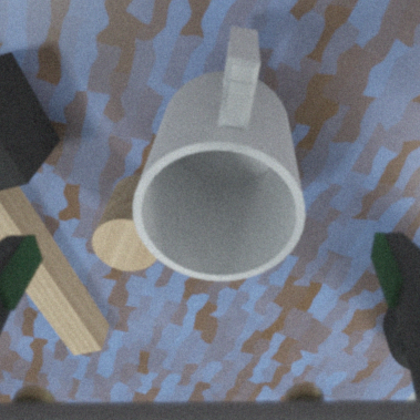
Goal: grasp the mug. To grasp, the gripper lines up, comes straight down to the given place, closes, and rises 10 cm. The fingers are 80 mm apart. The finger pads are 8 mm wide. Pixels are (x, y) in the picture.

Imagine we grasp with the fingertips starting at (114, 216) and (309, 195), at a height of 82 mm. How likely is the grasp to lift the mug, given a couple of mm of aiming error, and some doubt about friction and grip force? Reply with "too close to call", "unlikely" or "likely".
too close to call
